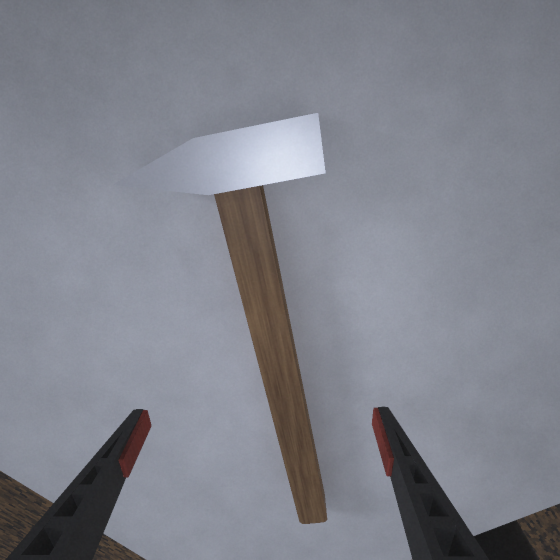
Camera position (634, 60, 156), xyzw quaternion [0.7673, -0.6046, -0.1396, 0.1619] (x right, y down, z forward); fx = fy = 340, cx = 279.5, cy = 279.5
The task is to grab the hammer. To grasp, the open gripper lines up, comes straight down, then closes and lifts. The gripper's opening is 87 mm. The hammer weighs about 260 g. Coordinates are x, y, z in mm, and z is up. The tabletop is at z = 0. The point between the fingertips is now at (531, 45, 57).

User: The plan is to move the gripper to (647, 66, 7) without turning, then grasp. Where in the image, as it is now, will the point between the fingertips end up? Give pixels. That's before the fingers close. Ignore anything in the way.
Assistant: (278, 83)

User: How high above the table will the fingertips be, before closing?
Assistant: 7 mm

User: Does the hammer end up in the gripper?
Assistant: No.

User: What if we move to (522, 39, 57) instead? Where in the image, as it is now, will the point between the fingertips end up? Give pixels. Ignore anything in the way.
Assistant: (270, 435)
